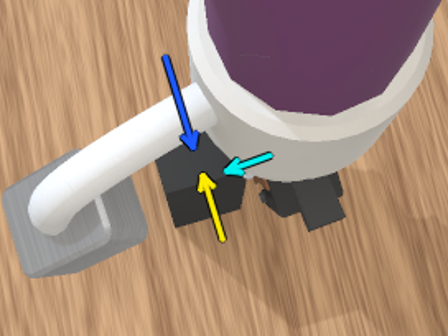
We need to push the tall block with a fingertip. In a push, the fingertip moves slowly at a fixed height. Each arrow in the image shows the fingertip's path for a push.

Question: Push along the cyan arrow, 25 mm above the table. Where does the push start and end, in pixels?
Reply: From [270, 155] to [226, 171]

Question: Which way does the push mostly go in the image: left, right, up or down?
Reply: left

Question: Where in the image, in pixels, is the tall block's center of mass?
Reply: [198, 174]

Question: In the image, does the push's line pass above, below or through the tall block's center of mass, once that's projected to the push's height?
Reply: Through it

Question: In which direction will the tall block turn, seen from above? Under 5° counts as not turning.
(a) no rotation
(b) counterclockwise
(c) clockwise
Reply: a
